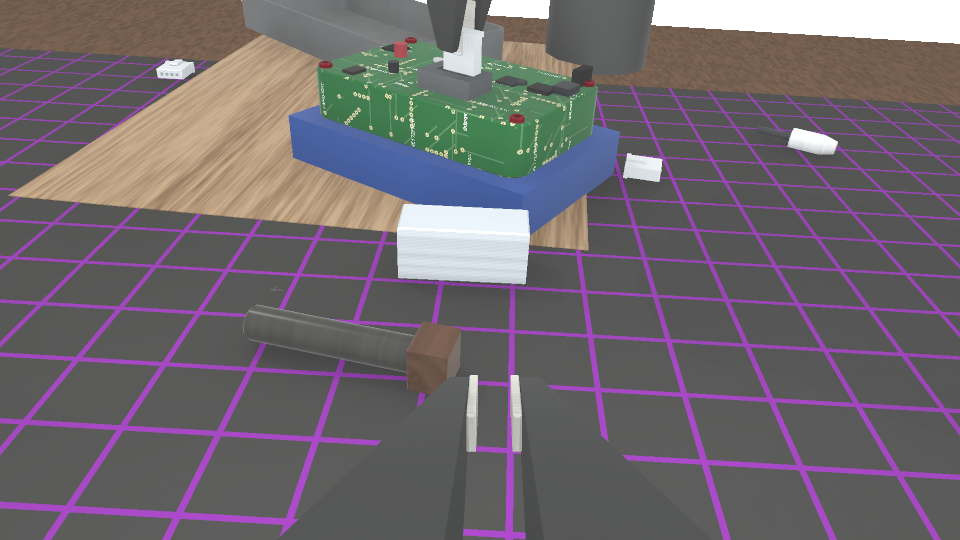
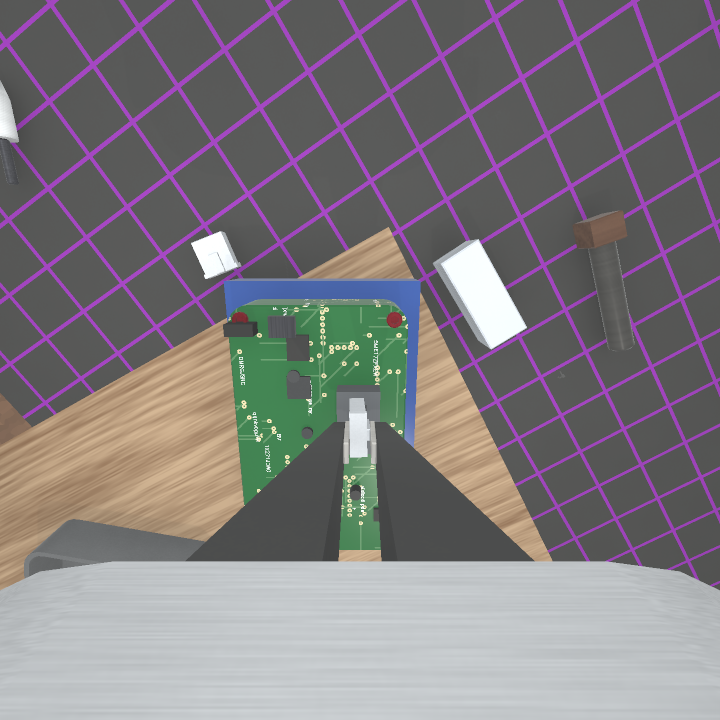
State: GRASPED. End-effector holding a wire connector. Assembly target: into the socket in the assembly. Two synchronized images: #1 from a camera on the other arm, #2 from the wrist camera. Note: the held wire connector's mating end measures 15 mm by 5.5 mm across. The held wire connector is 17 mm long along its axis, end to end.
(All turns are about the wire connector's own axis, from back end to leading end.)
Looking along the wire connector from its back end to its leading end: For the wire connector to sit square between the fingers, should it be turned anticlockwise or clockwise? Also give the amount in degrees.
Clockwise, 0.8°
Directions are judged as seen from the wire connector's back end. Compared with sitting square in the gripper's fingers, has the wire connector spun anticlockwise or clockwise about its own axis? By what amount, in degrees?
Anticlockwise, 0.8°
